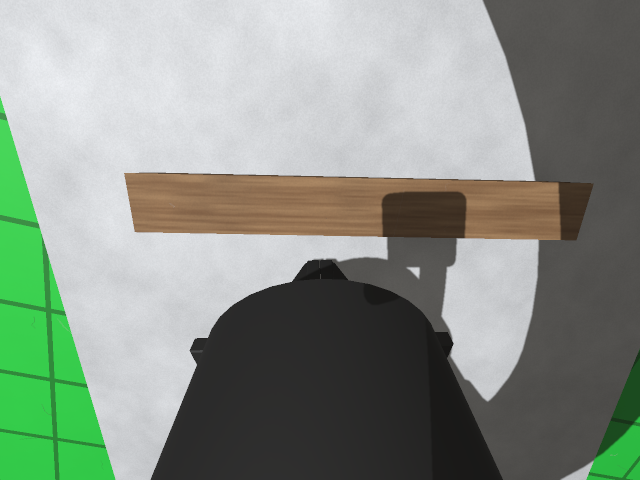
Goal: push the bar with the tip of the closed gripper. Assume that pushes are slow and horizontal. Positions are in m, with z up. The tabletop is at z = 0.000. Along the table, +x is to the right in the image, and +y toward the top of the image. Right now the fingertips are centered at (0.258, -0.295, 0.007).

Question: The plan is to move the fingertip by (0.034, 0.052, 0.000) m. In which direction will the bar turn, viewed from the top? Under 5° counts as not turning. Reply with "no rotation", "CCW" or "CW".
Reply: no rotation

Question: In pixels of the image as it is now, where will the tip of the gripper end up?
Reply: (387, 170)
